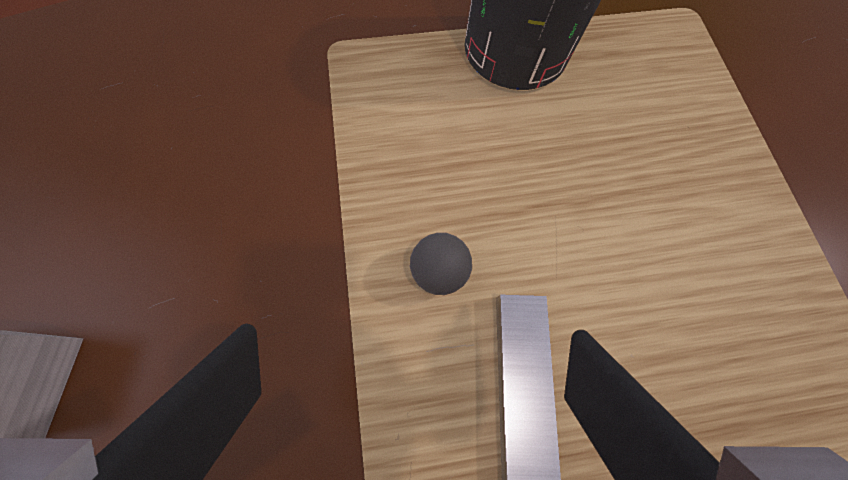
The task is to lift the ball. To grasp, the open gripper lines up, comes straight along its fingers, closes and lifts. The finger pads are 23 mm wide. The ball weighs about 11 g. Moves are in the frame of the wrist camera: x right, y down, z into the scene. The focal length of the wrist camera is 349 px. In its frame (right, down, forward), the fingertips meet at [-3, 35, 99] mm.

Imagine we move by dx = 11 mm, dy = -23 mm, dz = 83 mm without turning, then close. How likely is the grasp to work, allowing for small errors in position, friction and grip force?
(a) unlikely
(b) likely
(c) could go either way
b

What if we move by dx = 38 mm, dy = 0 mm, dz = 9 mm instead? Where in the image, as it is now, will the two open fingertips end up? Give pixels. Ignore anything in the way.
[396, 351] and [675, 355]

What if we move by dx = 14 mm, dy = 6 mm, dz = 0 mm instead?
[311, 383] and [617, 388]

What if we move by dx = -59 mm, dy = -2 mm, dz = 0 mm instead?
[50, 356] and [361, 361]

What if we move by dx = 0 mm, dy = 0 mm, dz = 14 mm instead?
[280, 346] and [549, 351]

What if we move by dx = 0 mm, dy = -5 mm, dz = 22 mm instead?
[289, 324] and [541, 329]

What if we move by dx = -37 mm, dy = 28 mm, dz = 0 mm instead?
[129, 461] and [438, 464]

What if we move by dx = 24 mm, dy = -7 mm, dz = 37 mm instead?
[366, 310] and [590, 314]
